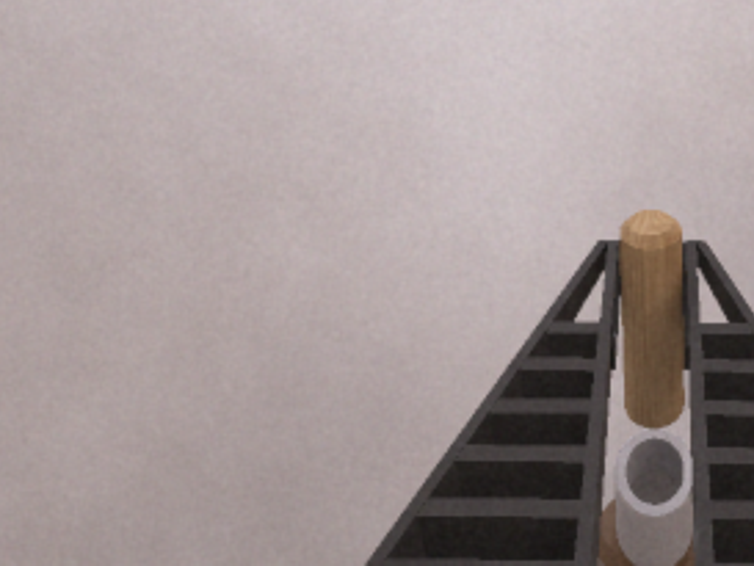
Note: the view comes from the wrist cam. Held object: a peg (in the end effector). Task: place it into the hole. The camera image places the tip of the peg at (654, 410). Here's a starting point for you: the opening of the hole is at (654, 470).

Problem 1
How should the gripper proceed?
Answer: Tilt the peg's back end 14.2 degrees to the near side, pivoting on its lower end. Shift the peg 3 mm to the far side. Then push it straight in.
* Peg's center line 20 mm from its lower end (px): (652, 299)
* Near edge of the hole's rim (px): (654, 504)
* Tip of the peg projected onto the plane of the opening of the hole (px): (654, 489)
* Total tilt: 14.3 degrees
